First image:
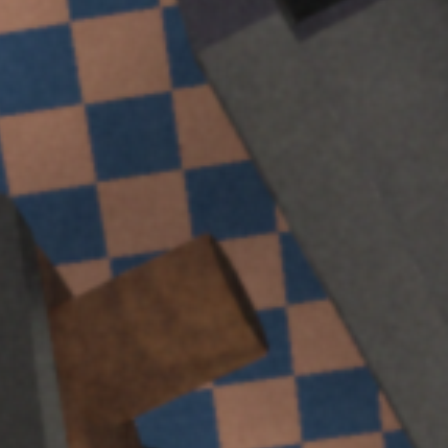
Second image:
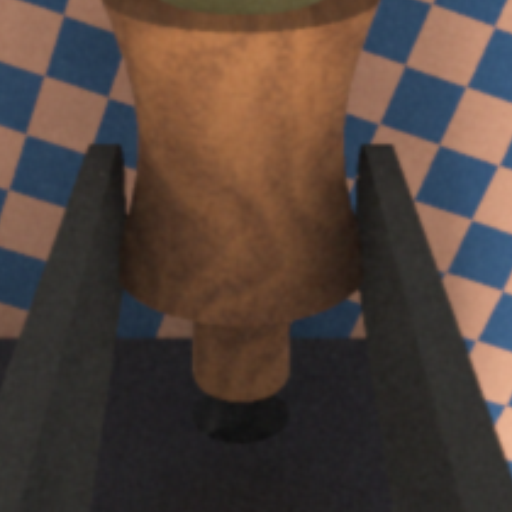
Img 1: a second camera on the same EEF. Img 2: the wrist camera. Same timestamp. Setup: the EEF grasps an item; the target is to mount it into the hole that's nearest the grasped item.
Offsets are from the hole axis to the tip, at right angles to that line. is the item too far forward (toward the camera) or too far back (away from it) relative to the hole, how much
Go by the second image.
too far forward, 4.0 mm
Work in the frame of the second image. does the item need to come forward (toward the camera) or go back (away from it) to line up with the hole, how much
back, 4.0 mm
